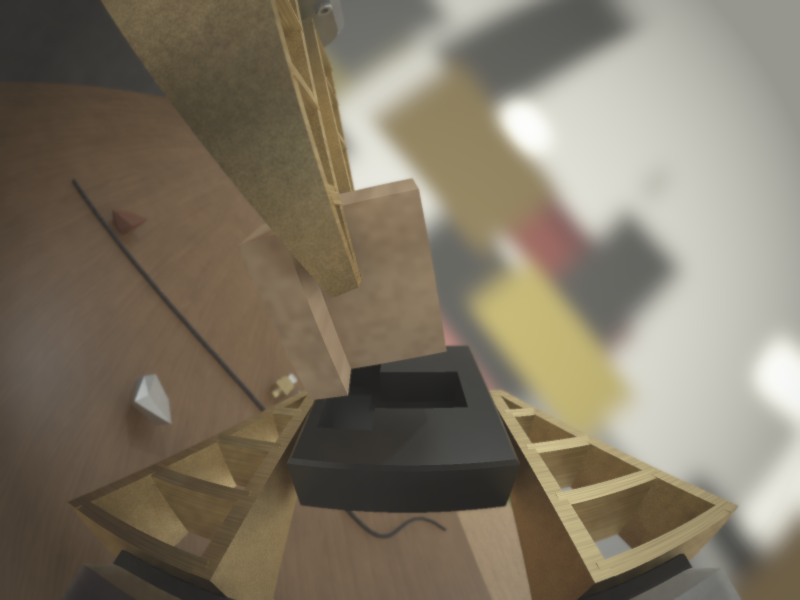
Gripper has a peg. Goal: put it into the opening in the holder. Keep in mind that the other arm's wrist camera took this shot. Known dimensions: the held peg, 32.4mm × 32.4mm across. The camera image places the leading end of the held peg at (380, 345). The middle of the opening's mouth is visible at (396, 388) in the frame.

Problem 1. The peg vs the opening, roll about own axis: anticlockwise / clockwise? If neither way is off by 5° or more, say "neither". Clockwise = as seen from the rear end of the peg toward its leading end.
neither
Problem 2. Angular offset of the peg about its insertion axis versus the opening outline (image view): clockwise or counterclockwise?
counterclockwise
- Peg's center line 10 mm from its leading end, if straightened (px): (379, 308)
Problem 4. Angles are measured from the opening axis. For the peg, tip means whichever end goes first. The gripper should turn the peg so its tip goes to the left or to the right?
So the tip goes to the left.
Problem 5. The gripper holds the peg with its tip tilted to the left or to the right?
The tip is tilted to the right.
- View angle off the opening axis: 57°
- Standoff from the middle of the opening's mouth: 13.3 mm
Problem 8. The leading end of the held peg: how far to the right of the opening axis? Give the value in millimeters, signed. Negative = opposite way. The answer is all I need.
-4.2
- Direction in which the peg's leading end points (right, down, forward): [0.20, 0.85, 0.50]
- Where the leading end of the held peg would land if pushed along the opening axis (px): (381, 388)
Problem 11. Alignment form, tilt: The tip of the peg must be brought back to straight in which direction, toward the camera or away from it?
The tip must be brought back 14° toward the camera.
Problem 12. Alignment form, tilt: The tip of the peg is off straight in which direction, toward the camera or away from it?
The tip is off straight by 14° away from the camera.
